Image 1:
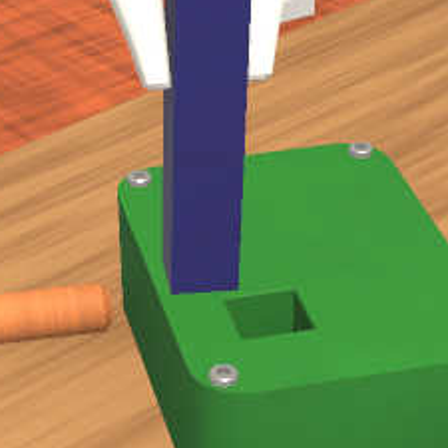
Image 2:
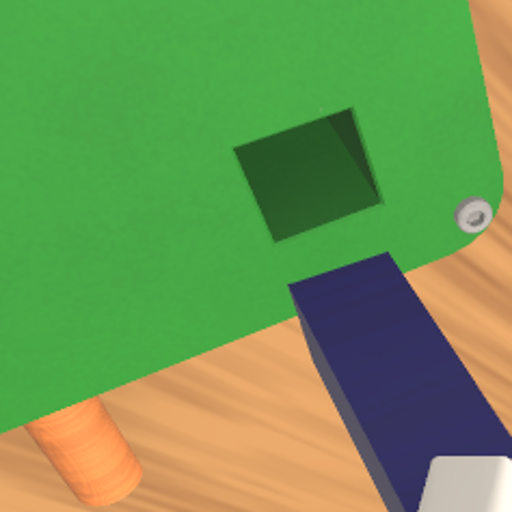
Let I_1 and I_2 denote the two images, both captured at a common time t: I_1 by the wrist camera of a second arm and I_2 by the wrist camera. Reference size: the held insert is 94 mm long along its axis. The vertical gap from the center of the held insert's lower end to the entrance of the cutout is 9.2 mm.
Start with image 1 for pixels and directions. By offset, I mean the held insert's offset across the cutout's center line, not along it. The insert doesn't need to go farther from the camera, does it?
Yes, it does.
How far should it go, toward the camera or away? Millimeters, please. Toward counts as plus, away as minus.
-1 mm
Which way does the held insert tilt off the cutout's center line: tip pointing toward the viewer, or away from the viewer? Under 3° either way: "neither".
neither
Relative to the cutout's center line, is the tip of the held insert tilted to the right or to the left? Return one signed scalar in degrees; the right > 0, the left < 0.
-2.0
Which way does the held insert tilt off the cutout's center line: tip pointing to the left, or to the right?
Left
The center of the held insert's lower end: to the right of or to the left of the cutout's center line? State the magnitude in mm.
Left, 13 mm
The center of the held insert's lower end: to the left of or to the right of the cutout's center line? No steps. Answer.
Left
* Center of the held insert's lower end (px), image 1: (199, 274)
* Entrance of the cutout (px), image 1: (268, 312)
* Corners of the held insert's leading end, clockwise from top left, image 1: (161, 258), (227, 254), (238, 291), (170, 295)
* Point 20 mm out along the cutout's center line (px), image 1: (270, 221)
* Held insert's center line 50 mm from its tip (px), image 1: (206, 23)
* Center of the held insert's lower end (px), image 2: (348, 305)
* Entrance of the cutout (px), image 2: (312, 179)
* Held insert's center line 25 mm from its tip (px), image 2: (422, 433)
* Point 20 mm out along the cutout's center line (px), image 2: (364, 271)
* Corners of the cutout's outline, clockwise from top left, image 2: (233, 150), (351, 109), (382, 204), (275, 244)
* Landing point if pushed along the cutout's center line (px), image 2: (327, 264)
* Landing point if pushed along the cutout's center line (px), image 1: (200, 316)
